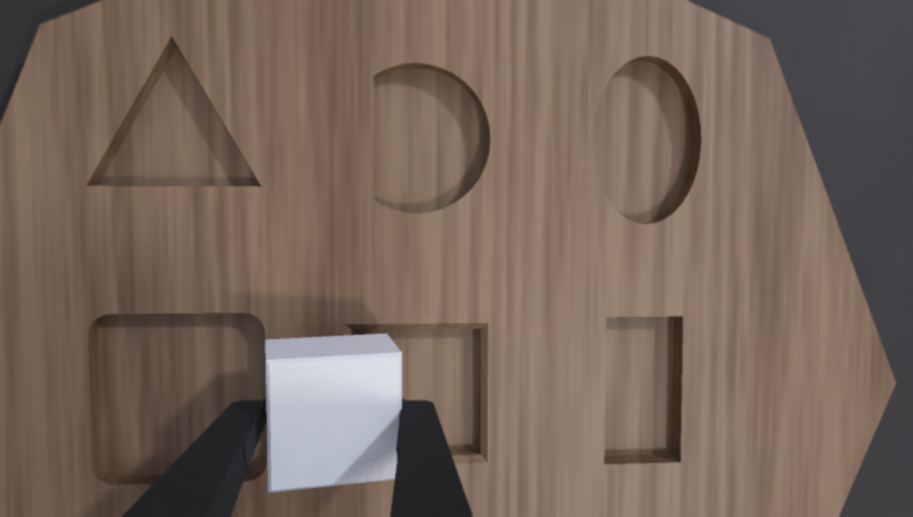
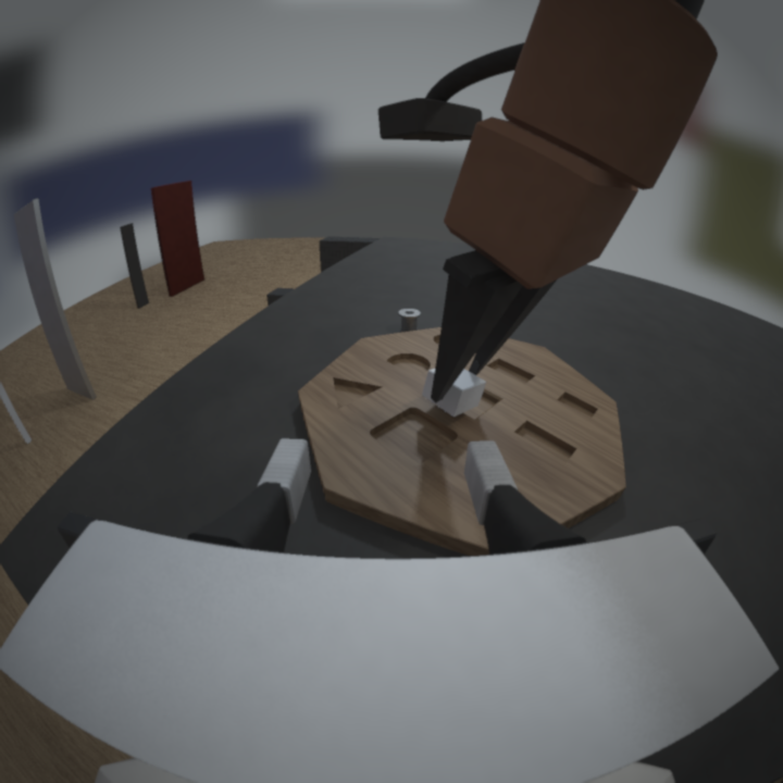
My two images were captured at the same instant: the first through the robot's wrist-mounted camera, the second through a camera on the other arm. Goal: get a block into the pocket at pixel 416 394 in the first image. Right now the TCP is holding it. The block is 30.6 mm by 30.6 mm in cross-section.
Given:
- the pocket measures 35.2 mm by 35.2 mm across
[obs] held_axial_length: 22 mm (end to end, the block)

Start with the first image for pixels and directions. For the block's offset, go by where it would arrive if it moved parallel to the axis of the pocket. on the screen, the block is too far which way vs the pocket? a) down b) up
b
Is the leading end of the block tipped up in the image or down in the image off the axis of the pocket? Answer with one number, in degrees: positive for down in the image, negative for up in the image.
-3
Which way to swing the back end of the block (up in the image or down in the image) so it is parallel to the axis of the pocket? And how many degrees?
up, 3 degrees
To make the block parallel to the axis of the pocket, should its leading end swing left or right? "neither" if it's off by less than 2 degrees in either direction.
right
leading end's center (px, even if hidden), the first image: (327, 394)
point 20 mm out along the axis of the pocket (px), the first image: (418, 416)
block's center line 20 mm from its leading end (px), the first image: (335, 420)
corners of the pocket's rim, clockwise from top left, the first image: (351, 330), (481, 329), (481, 456), (351, 460)
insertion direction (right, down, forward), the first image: [-0.07, -0.05, 1.00]
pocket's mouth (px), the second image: (470, 397)
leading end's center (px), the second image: (450, 401)
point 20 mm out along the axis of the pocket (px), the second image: (473, 375)
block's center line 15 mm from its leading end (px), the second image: (455, 383)
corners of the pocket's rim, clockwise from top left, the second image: (438, 396), (466, 380), (500, 398), (474, 417)
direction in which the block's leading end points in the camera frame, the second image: [-0.19, 0.86, 0.48]
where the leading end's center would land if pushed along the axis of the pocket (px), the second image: (449, 408)
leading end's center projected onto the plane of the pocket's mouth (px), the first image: (330, 387)
